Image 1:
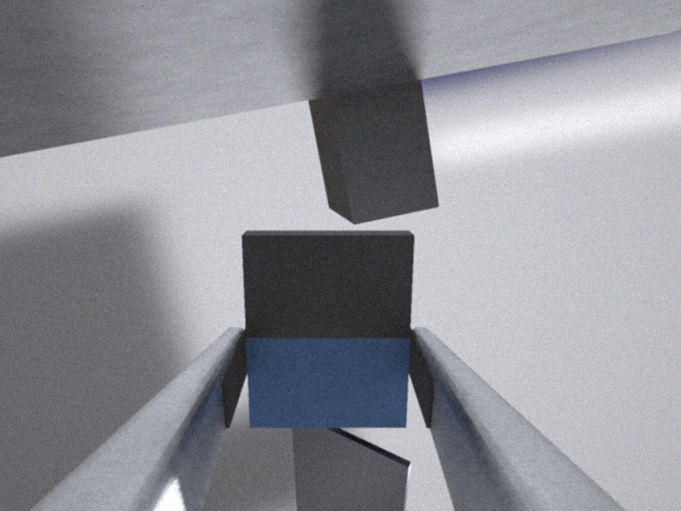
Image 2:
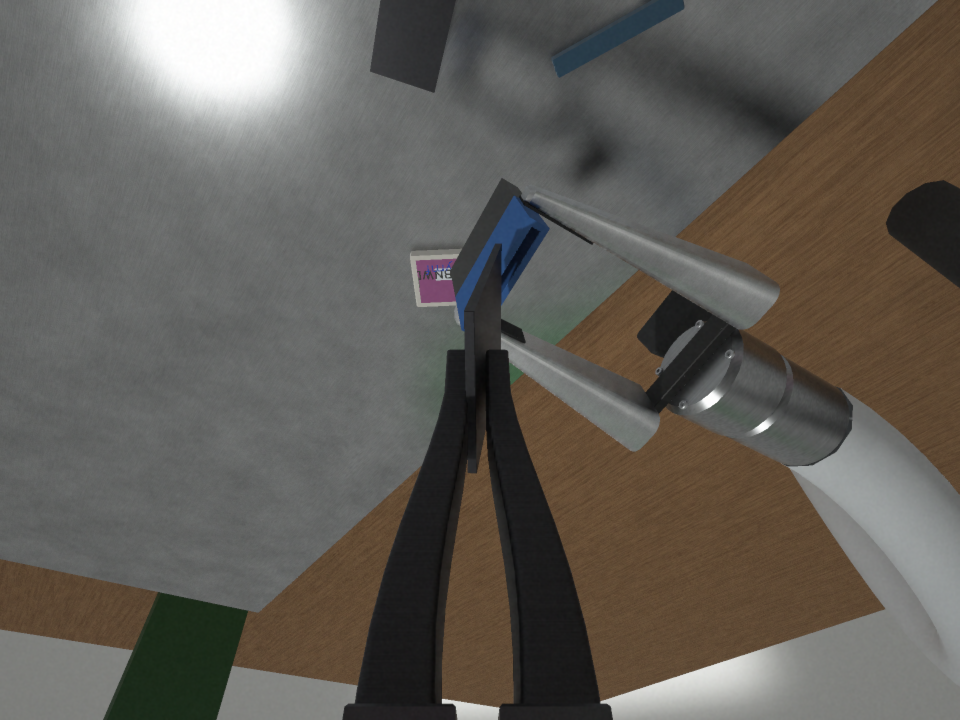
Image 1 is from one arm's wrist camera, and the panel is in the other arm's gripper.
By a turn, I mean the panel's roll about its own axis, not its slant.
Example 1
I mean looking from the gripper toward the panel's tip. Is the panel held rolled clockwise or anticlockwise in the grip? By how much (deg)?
1° anticlockwise
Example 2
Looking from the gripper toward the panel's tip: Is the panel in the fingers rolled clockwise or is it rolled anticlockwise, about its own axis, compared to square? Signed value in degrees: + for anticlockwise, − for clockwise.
1
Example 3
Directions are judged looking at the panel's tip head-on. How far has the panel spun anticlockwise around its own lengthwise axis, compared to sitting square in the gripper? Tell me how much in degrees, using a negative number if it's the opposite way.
-1
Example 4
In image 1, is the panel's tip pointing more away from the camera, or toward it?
toward
